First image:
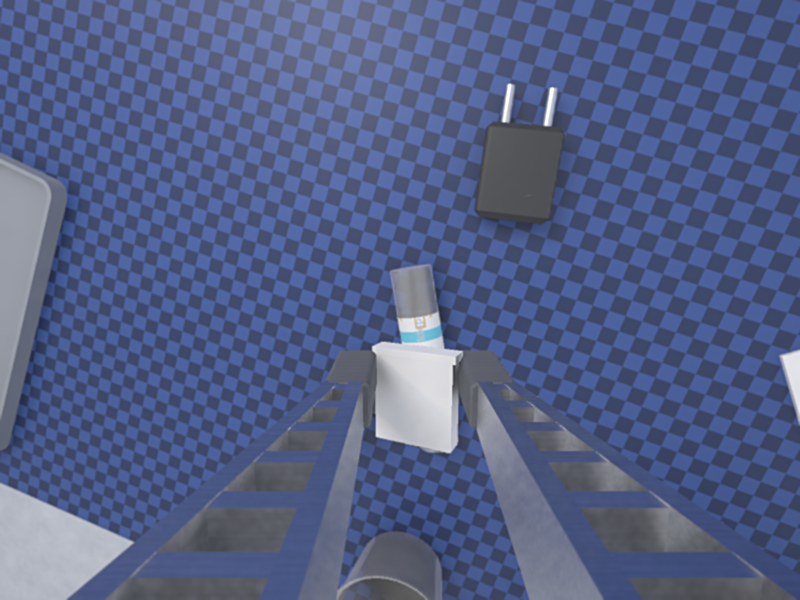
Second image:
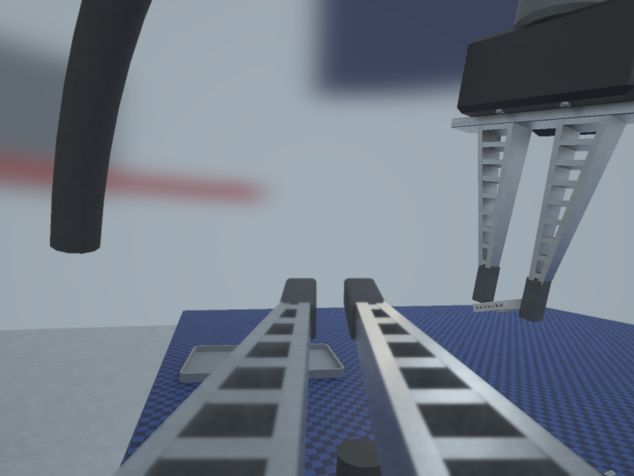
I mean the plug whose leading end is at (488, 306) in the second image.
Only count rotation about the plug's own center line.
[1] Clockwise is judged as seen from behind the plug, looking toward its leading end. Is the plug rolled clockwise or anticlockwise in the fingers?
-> clockwise
